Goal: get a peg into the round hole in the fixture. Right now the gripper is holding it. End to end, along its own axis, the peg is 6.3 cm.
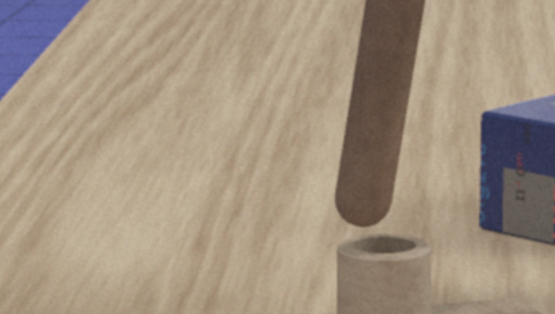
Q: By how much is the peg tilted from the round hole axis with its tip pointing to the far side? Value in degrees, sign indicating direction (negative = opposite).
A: 3

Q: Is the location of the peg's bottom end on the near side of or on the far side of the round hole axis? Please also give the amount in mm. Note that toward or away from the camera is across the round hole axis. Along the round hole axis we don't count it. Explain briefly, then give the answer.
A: Tip at [358, 225], round hole at [383, 245]
Gap along the axis ≈ 3.0 mm
Pushed straight in, it lands at [358, 249]
Its miss has a component of 4.6 px to the near side
Scale that way ≈ 2.18 px/mm
Offset = 4.6 / 2.18 = 2.1 mm
=> near side, 2.1 mm

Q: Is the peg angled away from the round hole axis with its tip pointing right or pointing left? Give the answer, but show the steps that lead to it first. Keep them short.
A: Tip at [358, 225]
20 mm back along its center line: [385, 61]
If it were straight, that would be at [359, 57]
The difference has a component of 26.2 px right
At about 8.7 px/mm, that's 26.2 / 8.7 = 3.0 mm
Its tail end leans asin(3.0 / 20) = 9° that way, so its tip points left
=> left
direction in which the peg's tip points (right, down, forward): [-0.12, 0.94, 0.33]
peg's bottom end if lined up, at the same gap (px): [384, 220]
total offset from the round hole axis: 3.6 mm
